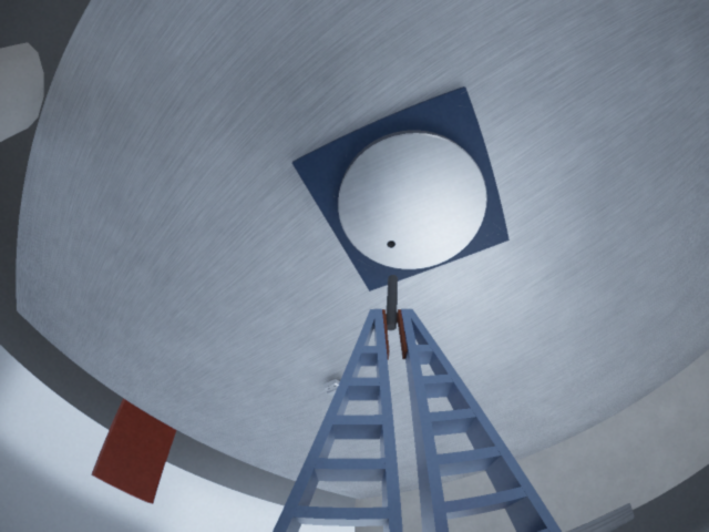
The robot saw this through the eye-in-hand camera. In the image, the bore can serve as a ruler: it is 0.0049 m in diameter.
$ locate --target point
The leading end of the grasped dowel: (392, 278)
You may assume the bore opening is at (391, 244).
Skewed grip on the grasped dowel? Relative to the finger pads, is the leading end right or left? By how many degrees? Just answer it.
Right, 7.0 degrees
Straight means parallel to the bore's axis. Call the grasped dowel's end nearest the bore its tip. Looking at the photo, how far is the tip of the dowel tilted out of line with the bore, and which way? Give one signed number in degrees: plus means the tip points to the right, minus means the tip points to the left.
5.3°
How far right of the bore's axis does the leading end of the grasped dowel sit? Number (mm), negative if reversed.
-1.2
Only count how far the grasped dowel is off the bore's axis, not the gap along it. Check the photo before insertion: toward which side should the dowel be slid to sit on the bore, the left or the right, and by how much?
The right, 1.2 mm
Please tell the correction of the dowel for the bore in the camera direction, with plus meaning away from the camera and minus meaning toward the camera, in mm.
-1.9 mm
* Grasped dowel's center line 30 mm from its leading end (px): (390, 326)
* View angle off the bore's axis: 32.8 degrees
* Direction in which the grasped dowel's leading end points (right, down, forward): [0.12, -0.61, 0.79]
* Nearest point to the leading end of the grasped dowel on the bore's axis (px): (395, 274)
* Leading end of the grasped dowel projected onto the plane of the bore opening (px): (389, 247)
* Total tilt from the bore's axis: 5.3 degrees
